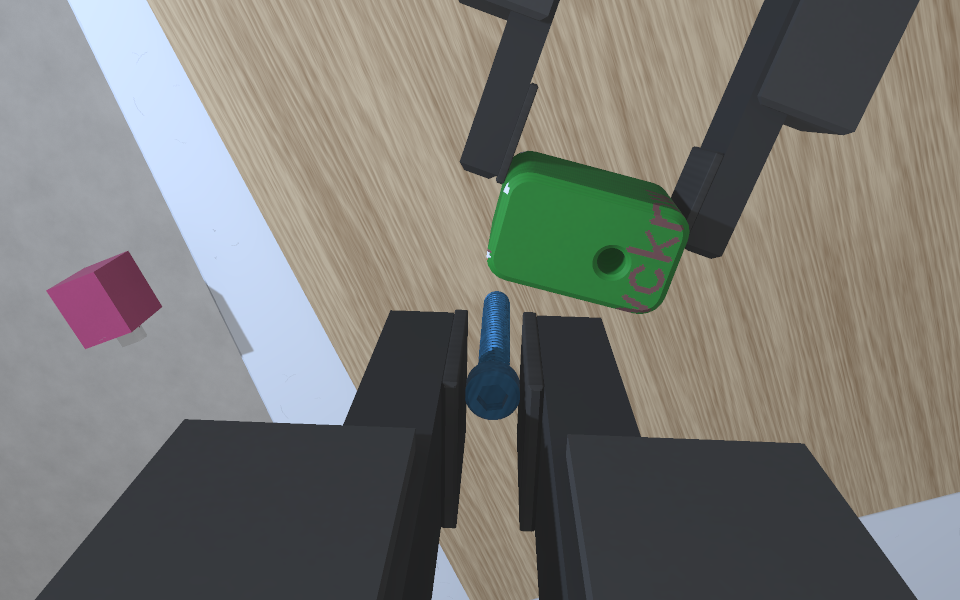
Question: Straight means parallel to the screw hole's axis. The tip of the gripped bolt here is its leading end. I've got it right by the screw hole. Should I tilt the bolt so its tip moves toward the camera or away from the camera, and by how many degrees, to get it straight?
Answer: Tip toward the camera, 2.0°

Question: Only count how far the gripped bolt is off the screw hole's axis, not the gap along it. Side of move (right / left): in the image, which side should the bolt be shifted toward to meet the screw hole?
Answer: Right

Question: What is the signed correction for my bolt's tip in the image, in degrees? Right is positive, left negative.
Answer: 1.8°

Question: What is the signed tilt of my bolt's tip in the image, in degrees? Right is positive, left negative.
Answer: -1.8°
